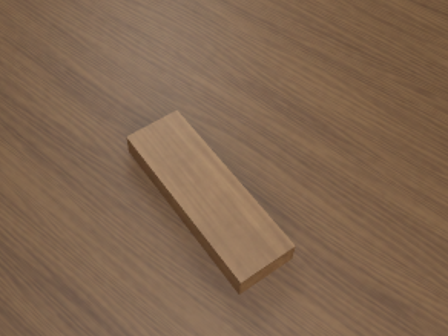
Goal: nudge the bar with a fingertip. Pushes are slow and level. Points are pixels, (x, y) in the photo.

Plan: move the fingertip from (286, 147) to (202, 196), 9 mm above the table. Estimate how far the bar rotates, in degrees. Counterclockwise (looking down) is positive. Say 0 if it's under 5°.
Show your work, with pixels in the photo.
In the photo, it goes mostly left.
The center of mass is at (205, 195).
The push's line passes through the center of mass.
Pushing left, through the center of mass, slides it with almost no turn.
Answer: 0
